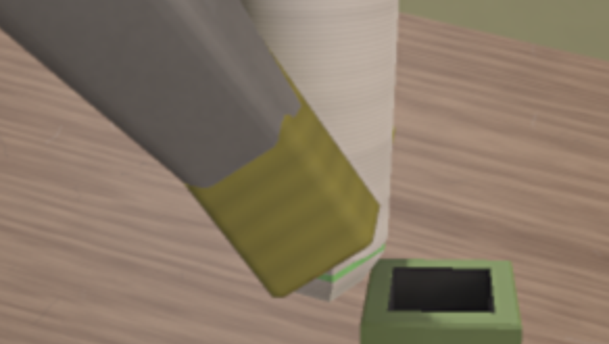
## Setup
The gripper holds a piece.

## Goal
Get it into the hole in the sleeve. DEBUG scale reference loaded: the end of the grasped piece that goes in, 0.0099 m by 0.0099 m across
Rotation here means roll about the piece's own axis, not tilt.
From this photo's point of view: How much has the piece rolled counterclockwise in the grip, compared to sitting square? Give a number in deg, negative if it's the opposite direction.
-27.9
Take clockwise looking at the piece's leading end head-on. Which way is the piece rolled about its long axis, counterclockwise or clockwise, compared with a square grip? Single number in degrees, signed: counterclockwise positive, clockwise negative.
27.9
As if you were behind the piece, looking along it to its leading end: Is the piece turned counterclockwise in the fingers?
no
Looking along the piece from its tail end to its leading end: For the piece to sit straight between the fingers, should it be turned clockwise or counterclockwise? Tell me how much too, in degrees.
counterclockwise, 27.9°
